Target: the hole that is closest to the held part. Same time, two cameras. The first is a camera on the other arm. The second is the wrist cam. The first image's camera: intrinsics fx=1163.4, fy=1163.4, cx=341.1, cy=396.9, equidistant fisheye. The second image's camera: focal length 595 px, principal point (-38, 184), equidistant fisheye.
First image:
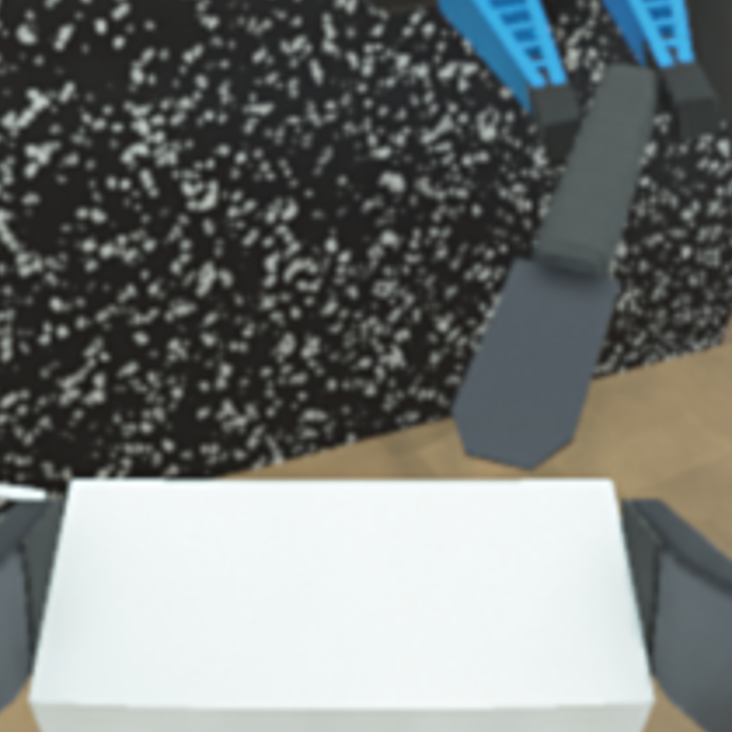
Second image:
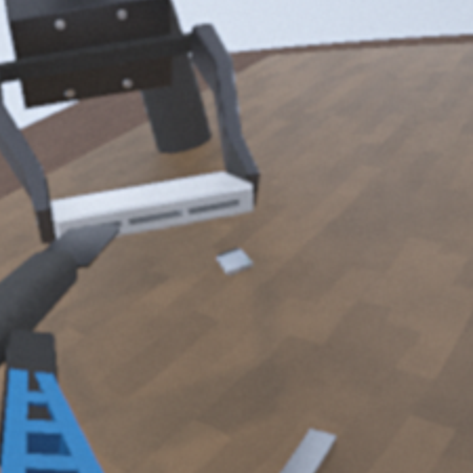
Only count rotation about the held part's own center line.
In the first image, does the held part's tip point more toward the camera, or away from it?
Toward
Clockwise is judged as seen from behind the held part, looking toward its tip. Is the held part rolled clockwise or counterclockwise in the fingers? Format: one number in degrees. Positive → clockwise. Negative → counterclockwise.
-12
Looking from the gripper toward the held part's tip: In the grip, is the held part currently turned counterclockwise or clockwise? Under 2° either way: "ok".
Counterclockwise
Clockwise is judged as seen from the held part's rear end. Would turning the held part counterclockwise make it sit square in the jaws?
No
